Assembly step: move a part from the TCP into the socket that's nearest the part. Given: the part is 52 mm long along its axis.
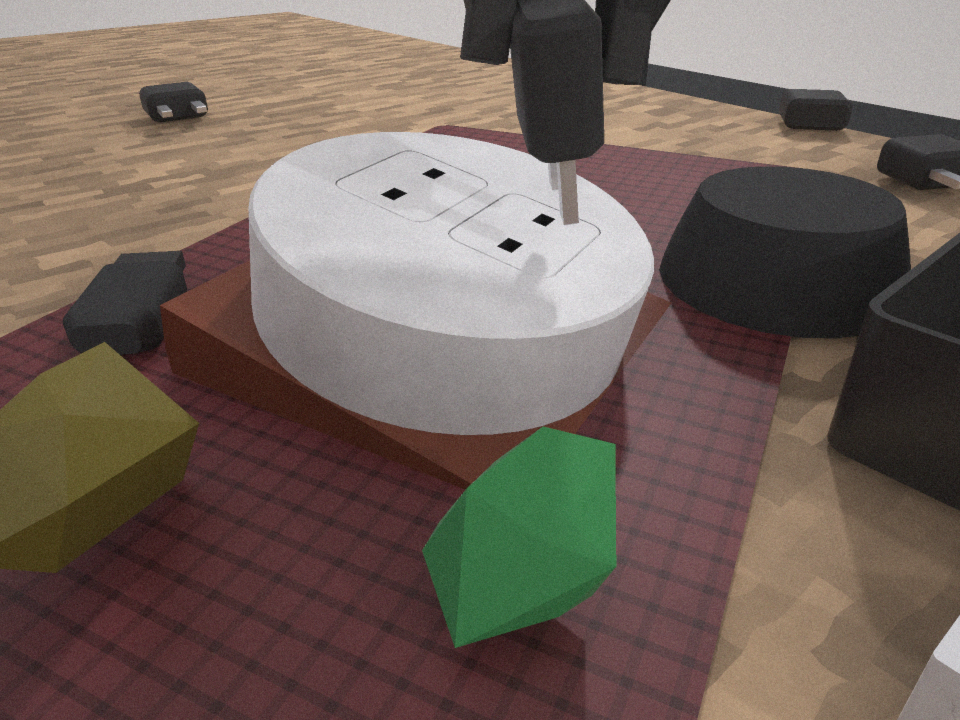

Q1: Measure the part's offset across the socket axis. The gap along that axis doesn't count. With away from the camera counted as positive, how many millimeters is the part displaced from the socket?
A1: -4.5 mm
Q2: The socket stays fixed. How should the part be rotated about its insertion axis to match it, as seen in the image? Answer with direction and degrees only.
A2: clockwise 34 degrees
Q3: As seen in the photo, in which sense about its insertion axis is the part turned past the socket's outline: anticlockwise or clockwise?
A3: anticlockwise
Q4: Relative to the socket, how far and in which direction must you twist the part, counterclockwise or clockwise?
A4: Twist it 34° clockwise.
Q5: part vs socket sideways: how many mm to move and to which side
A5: 7.9 mm, left
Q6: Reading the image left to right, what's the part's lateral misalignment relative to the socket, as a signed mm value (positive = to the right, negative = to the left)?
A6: +7.9 mm
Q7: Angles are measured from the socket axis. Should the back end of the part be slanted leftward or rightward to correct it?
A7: It should be slanted rightward.
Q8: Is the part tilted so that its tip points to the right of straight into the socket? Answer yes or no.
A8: yes
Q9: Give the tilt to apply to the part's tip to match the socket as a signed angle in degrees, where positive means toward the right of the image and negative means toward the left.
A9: -17°
